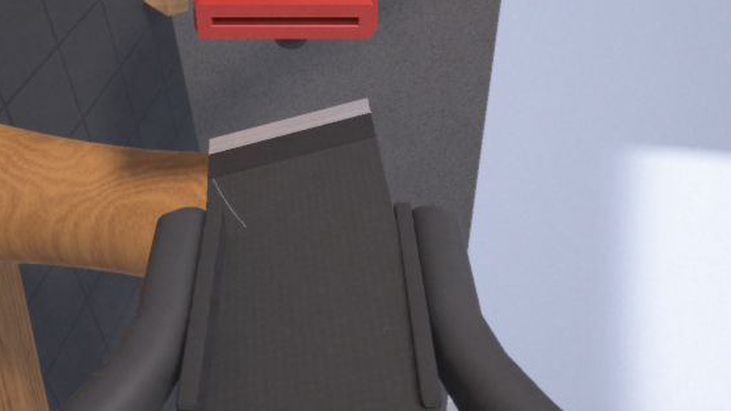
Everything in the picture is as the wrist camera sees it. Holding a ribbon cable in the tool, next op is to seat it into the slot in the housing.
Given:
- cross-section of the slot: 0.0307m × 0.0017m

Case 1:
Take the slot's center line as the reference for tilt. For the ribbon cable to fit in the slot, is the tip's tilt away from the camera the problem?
No
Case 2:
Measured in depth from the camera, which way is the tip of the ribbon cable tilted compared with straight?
Toward the camera
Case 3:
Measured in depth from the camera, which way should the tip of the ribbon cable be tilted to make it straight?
Away from the camera
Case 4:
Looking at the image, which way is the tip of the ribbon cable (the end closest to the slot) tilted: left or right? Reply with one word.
left
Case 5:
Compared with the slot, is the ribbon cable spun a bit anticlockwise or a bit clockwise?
anticlockwise
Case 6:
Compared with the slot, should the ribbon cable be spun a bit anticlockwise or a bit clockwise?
clockwise
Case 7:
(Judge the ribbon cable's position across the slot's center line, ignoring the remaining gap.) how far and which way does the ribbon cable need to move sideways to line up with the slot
1.8 mm left
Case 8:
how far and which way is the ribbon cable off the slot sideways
1.8 mm right
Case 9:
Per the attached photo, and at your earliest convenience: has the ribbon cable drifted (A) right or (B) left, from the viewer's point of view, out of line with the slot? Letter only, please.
A
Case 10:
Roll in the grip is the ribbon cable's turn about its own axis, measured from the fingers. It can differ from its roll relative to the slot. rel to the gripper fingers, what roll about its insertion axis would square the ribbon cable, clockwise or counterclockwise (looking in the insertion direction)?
clockwise
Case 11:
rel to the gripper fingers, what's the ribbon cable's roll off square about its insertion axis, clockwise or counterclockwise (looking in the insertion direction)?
counterclockwise
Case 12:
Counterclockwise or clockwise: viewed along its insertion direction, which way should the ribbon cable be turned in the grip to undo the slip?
It should be turned clockwise in the grip.
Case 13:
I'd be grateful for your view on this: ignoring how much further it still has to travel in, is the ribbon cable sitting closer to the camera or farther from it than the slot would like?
farther
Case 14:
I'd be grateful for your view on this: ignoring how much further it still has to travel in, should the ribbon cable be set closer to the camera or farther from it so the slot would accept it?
closer
